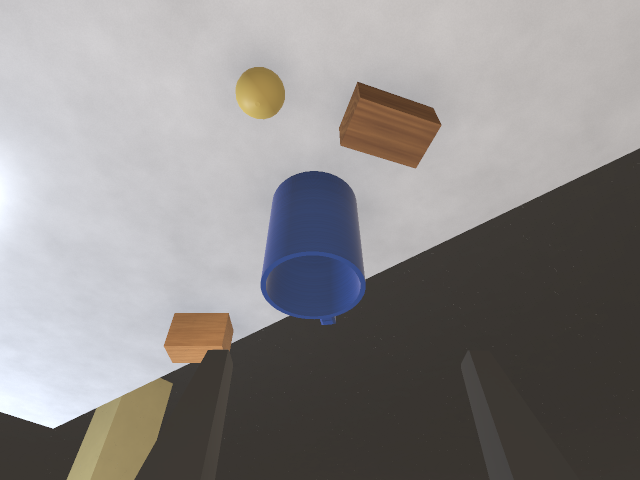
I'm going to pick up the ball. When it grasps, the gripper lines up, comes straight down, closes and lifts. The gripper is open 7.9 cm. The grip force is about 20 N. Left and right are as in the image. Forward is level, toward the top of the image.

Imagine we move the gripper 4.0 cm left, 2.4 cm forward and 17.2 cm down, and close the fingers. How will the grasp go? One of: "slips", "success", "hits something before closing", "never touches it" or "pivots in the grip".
success

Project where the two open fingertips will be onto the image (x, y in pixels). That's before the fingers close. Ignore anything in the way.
(206, 83) and (334, 84)

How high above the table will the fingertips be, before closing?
1.7 cm
